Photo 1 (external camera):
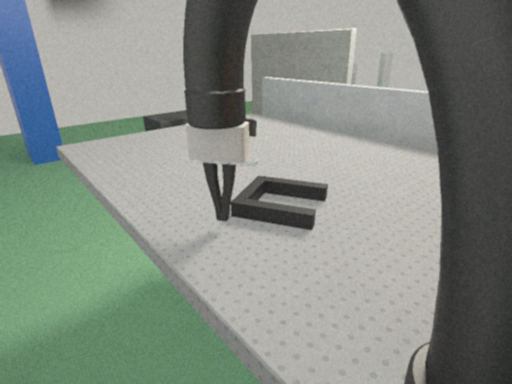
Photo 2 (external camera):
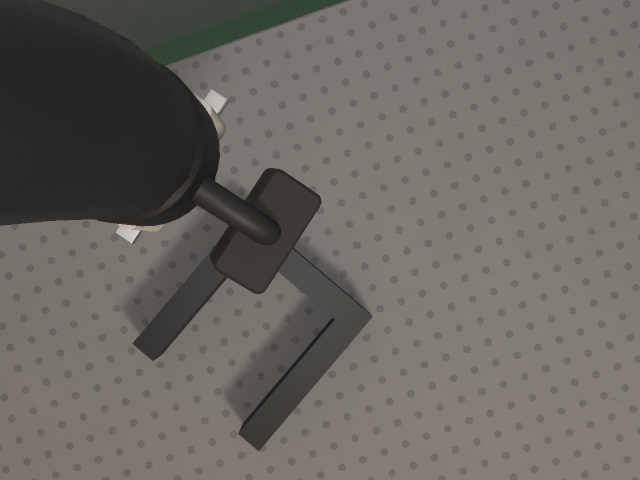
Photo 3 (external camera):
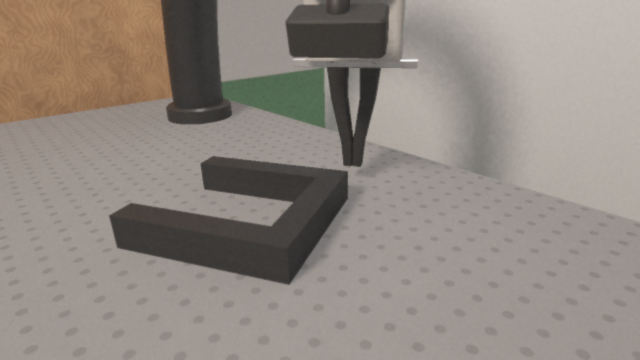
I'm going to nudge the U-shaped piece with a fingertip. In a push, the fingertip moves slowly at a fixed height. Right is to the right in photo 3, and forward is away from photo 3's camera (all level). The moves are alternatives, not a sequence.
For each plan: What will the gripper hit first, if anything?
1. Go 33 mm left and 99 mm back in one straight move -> The U-shaped piece
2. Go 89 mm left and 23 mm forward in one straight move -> Nothing
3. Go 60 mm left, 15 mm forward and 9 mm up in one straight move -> Nothing
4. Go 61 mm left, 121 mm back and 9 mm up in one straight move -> The U-shaped piece
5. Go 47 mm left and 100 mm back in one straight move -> The U-shaped piece
